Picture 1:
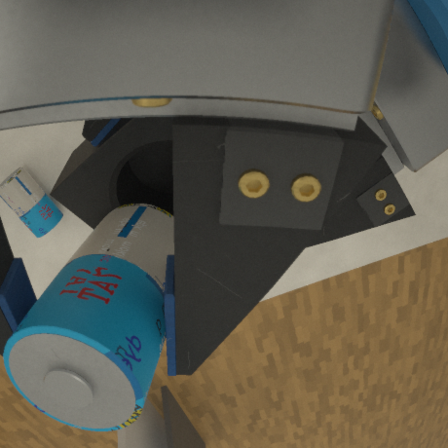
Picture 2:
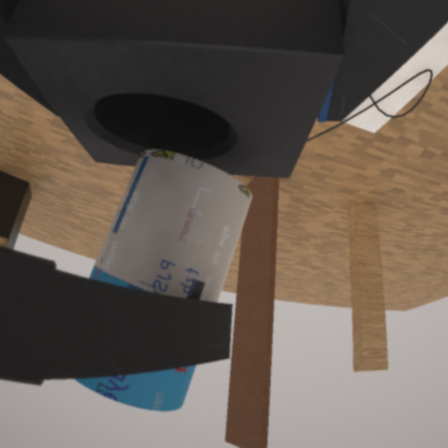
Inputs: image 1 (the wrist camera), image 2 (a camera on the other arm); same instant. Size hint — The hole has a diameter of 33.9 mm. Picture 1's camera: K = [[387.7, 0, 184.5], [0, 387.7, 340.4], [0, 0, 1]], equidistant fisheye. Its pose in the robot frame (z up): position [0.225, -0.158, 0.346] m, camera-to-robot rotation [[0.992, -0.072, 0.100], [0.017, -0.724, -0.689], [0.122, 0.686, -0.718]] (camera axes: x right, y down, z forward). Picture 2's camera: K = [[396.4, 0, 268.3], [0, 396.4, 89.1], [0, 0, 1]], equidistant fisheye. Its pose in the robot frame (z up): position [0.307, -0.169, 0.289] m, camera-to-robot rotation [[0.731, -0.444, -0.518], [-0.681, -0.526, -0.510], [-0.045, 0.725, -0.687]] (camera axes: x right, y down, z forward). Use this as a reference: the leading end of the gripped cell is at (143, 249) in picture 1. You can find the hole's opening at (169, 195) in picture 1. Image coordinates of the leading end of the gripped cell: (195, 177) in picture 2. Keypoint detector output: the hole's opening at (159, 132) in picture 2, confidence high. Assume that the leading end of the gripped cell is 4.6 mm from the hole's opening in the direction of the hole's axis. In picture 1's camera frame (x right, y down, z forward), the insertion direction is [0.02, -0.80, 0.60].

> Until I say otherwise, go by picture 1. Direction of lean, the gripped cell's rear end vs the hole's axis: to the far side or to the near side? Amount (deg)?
Near side, 10°

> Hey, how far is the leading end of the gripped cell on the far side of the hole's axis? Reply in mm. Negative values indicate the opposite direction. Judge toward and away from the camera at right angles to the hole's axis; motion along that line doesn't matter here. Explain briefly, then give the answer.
Picture 1: tip at (143, 249), hole at (169, 195)
Picture 2: tip at (195, 177), hole at (159, 132)
Let g be the gap along the axis, d the offset away from picture 1's camera, and s the offset to the right in picture 1
s ≈ -6.4 mm
In picture 1 it looks 18.3 mm out along the axis: 0.53 g + 0.85 d + 0.04 s = 18.3
In picture 2 it looks 10.6 mm out along the axis: 0.92 g + 0.23 d - 0.32 s = 10.6
Solving: g = 4.5 mm, d = 19.0 mm
Final answer: +19.0

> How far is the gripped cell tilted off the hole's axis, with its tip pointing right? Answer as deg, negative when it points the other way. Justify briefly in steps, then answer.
Tip at (143, 249)
50 mm back along its center line: (87, 351)
If it were straight, that would be at (125, 380)
The difference has a component of 39.3 px left
At about 4.12 px/mm, that's 39.3 / 4.12 = 9.5 mm
Its rear end leans asin(9.5 / 50) = 11° that way, so its tip points right
Final answer: +11
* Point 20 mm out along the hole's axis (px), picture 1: (166, 234)
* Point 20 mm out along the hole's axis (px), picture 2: (148, 213)
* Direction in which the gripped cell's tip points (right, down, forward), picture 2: [0.28, -0.81, 0.51]
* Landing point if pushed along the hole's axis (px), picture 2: (197, 161)
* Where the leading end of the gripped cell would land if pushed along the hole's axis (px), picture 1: (144, 240)

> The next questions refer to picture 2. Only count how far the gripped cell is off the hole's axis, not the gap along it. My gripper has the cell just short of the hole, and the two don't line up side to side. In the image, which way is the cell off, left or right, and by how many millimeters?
Right, 10.7 mm
